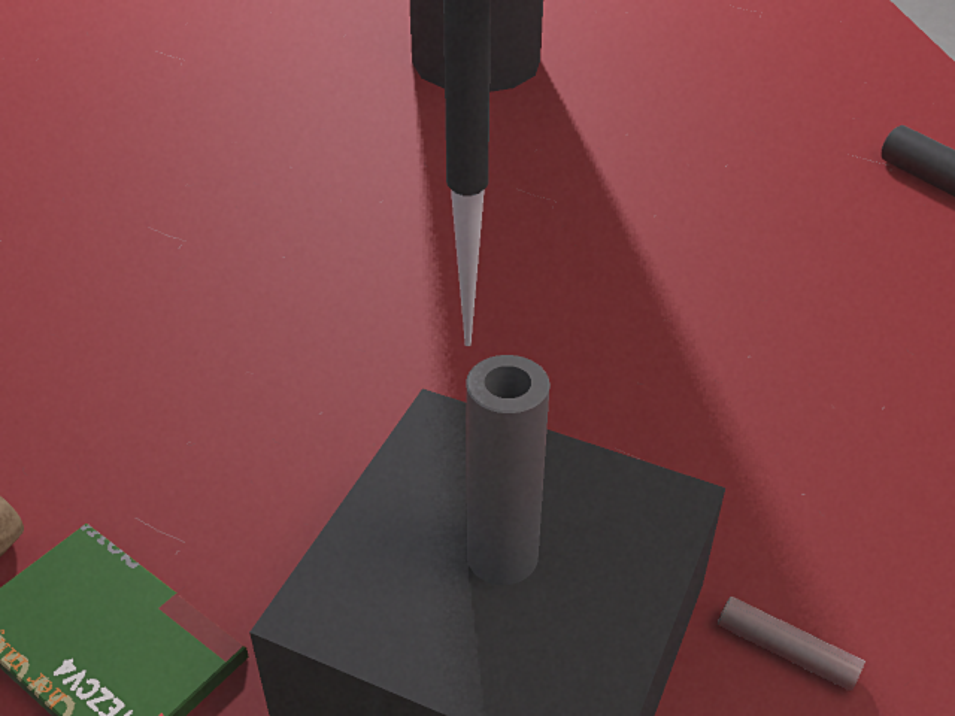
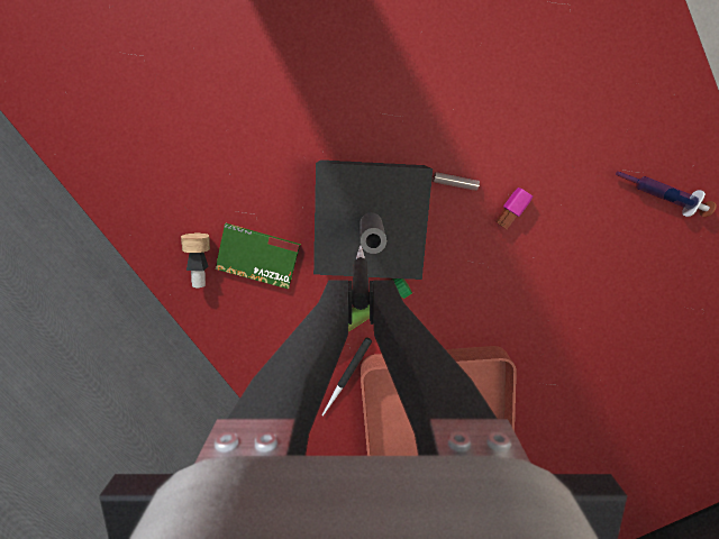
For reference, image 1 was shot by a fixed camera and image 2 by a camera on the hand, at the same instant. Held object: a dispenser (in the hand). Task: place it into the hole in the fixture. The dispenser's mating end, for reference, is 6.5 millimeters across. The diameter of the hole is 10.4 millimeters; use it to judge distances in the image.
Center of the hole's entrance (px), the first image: [507, 382]
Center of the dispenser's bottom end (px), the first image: [467, 344]
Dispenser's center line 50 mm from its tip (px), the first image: [467, 143]
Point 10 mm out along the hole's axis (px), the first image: [508, 348]
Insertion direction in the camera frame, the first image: [-0.01, 0.74, 0.67]
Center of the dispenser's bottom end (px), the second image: [360, 246]
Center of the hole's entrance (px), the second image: [373, 241]
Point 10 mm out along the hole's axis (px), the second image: [373, 244]
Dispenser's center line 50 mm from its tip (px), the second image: [360, 268]
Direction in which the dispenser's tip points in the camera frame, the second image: [0.00, -0.29, 0.96]
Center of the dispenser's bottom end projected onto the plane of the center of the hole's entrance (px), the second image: [360, 243]
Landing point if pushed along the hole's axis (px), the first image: [468, 375]

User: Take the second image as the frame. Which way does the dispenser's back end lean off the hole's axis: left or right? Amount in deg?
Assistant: 0°

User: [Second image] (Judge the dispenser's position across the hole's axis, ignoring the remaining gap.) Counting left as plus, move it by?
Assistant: -8.9 mm

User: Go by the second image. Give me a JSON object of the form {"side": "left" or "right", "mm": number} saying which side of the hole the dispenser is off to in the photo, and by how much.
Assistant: {"side": "left", "mm": 8.9}

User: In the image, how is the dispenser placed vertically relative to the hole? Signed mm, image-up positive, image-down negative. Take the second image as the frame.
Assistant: -1.4 mm

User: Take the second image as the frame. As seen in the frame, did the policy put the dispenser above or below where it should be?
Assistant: Below
